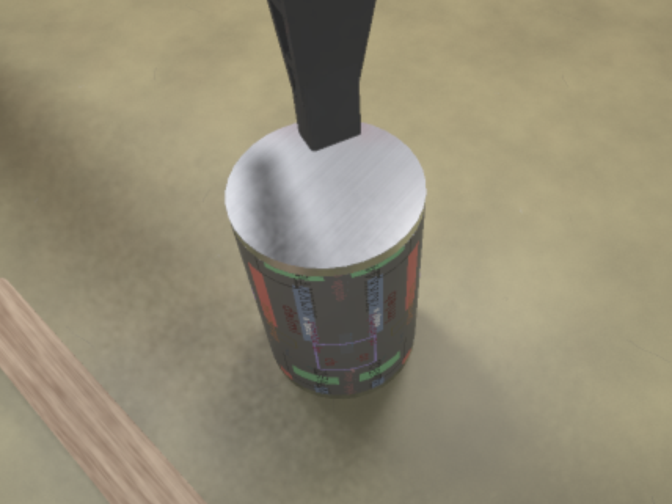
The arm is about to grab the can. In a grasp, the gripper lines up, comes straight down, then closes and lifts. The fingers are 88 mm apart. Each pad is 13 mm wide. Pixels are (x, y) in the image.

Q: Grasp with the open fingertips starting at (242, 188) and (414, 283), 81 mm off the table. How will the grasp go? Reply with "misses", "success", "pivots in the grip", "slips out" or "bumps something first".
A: success
